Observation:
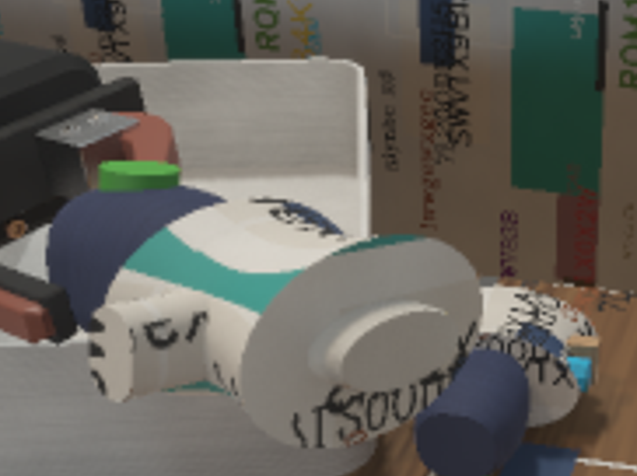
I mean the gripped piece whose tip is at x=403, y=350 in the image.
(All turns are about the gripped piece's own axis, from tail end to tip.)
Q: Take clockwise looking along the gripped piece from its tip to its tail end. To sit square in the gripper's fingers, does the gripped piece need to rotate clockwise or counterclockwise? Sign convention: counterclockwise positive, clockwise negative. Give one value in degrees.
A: 17
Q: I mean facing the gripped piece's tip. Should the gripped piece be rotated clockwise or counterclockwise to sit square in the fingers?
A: counterclockwise
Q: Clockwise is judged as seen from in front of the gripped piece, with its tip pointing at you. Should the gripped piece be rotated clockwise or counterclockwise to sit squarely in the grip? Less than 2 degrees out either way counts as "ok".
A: counterclockwise
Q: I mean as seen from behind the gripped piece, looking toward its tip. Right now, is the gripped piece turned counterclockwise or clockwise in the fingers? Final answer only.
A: counterclockwise
